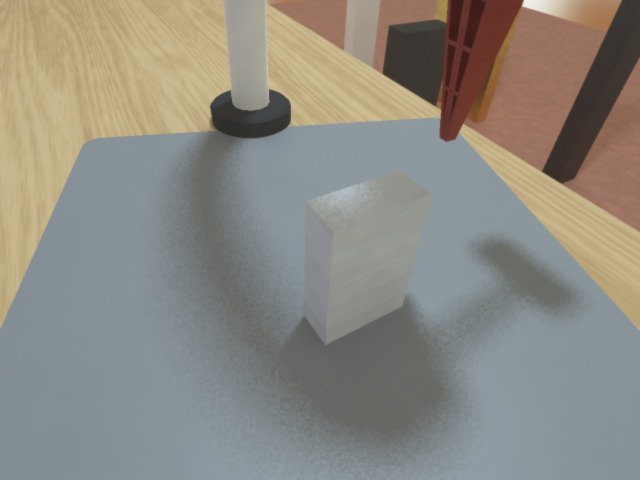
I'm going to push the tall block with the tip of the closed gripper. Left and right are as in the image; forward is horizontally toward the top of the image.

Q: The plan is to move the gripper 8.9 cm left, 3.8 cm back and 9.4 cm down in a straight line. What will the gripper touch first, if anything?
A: The tall block
